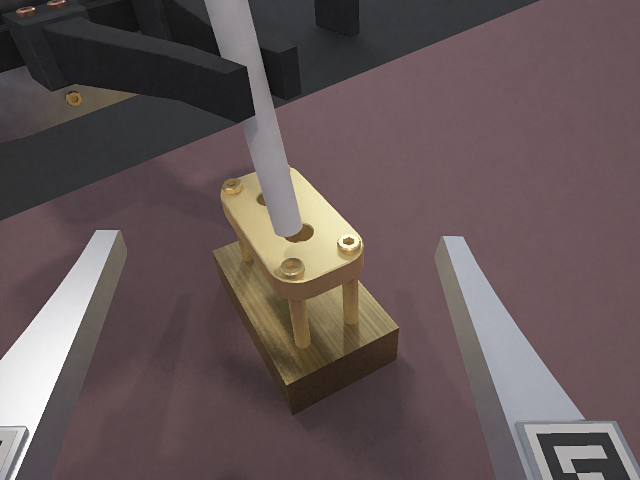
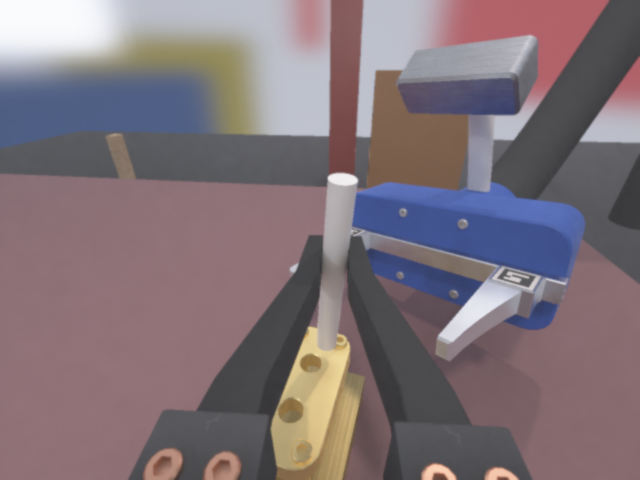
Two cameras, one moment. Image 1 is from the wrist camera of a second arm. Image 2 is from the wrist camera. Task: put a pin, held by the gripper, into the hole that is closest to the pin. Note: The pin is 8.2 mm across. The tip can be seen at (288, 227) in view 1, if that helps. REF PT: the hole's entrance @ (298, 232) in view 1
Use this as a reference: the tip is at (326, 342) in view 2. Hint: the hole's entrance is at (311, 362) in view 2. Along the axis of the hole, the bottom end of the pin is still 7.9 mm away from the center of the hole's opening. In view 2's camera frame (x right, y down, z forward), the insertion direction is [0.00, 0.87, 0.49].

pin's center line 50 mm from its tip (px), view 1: (237, 43)
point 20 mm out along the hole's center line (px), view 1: (291, 176)
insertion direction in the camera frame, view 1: [0.06, 0.74, 0.67]
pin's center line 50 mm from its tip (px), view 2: (336, 241)
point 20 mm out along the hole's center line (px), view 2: (310, 327)
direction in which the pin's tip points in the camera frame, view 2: [-0.05, 0.82, 0.56]
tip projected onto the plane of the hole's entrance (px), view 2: (326, 355)
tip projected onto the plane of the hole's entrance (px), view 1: (291, 248)

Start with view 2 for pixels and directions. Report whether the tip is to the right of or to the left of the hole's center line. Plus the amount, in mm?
right, 6 mm

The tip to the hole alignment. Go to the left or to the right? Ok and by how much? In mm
left, 6 mm

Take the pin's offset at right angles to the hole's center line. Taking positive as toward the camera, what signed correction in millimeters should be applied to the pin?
+3 mm

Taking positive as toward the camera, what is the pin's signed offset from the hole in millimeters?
-3 mm

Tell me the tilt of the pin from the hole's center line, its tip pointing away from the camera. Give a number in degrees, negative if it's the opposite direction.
+5.1

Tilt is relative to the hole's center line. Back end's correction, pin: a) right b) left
b

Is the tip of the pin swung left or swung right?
It's swung left.

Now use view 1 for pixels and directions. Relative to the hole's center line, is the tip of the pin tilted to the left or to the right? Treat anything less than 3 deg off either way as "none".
right

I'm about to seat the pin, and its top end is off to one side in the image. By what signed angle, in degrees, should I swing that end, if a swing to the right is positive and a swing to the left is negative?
5.7°
